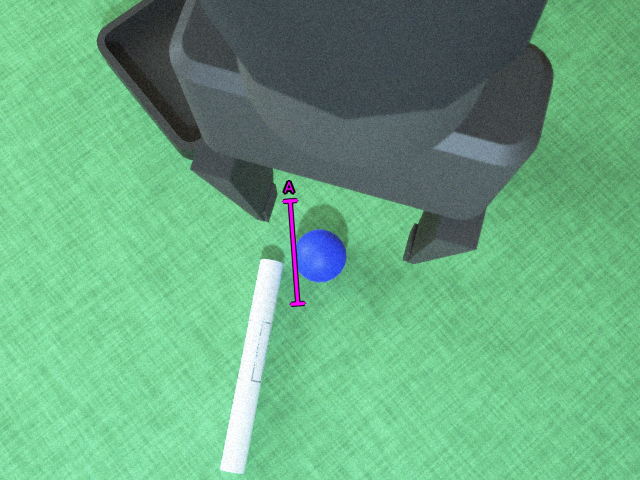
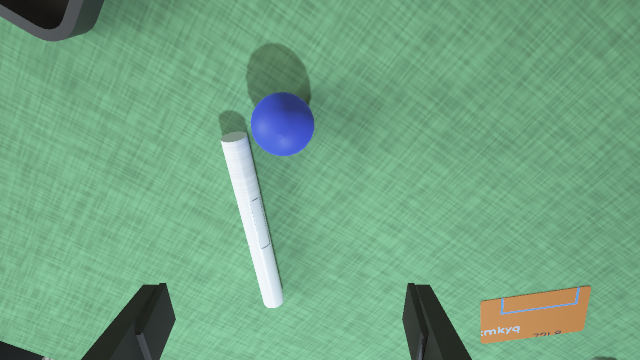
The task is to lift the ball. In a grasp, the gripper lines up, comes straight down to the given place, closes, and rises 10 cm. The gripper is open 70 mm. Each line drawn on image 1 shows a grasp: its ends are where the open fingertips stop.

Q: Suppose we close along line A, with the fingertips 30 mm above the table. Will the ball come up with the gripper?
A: No.
